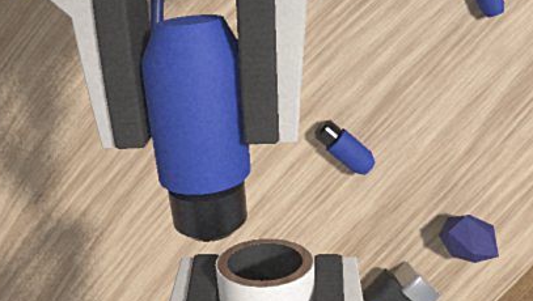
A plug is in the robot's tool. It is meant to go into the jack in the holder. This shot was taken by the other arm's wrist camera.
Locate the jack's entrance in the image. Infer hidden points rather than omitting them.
(264, 260)

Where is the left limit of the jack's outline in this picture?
(227, 264)

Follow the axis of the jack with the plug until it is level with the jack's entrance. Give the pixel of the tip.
(214, 257)

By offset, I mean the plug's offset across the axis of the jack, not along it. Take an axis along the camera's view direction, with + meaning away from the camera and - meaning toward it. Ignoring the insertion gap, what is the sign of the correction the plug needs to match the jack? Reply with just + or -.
-

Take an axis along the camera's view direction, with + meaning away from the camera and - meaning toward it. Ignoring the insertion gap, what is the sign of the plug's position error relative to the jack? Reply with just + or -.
+

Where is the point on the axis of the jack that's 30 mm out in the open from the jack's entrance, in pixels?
(259, 134)

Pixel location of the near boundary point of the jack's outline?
(268, 280)

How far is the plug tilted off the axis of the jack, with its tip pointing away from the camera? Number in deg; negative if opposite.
6

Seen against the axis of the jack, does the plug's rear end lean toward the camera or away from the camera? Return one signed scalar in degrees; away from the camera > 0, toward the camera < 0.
-6

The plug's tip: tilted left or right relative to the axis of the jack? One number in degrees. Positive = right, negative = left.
1

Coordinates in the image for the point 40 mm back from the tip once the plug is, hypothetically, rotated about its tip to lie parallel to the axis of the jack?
(197, 50)
